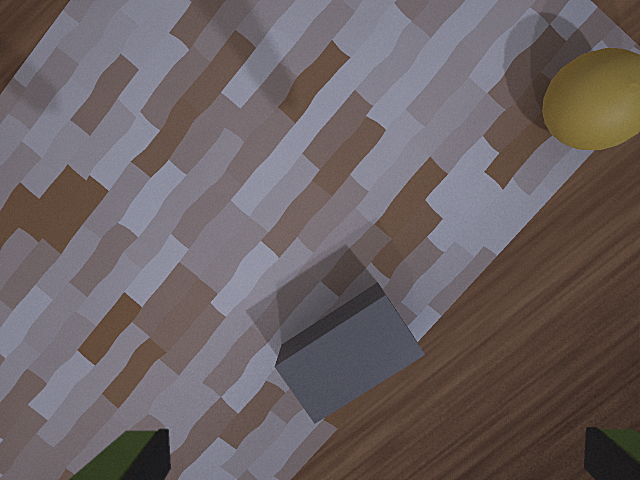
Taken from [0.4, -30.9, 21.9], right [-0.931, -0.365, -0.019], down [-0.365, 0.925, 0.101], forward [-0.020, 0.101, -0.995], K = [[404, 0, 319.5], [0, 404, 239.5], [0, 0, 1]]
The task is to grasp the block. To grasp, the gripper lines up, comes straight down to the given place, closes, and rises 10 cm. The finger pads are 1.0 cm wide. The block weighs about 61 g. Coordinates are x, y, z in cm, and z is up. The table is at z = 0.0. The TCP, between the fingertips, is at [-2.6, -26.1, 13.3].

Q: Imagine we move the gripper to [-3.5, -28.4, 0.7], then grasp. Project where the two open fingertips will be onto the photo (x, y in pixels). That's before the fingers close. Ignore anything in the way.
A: [290, 271] and [466, 269]

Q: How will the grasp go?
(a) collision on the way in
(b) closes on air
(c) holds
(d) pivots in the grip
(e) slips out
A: b
